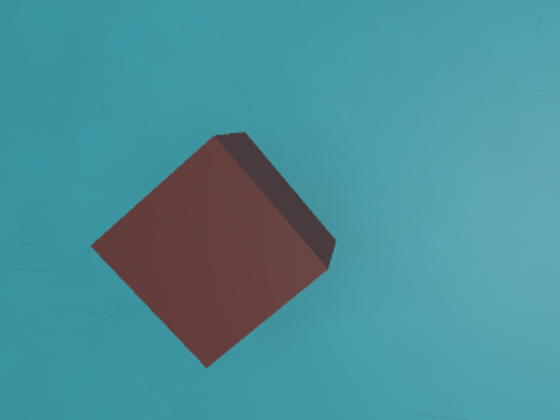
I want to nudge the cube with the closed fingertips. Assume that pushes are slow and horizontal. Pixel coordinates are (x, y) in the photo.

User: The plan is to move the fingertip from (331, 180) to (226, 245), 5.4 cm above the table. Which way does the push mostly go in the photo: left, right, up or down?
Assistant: left

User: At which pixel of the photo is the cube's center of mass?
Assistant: (226, 243)

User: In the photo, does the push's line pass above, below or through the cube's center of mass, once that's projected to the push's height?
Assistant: Through it

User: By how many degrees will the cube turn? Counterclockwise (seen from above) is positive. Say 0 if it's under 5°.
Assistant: 0
